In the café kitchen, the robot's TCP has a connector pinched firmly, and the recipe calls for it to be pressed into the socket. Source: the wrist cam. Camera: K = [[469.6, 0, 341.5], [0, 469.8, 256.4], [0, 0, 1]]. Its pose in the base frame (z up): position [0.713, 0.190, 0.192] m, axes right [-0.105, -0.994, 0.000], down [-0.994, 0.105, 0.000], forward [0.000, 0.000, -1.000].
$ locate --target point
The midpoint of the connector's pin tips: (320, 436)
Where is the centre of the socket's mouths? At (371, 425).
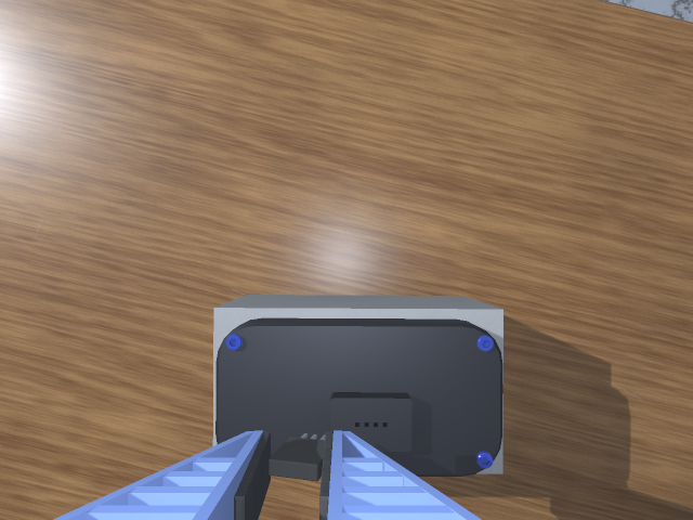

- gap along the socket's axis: 9 mm
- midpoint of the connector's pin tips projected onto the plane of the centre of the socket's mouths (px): (321, 424)
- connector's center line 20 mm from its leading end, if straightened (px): (315, 472)
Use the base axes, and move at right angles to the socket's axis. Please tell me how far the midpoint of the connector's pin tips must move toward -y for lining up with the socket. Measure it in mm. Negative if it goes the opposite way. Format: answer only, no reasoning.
+13
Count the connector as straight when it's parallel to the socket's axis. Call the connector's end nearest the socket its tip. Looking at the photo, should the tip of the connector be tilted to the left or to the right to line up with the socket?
To the left.
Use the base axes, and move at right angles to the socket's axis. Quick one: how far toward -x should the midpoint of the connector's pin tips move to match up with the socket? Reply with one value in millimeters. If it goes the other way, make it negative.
+2
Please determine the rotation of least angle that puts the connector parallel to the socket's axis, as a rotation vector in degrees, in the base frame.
[14, -2, 0]
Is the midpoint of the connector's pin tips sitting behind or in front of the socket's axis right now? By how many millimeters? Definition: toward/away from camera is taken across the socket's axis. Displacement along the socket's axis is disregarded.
in front, 1 mm
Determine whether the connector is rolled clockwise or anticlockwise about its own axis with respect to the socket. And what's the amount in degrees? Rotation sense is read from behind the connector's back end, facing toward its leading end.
0°
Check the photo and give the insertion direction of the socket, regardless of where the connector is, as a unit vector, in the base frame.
[0.00, 0.00, -1.00]
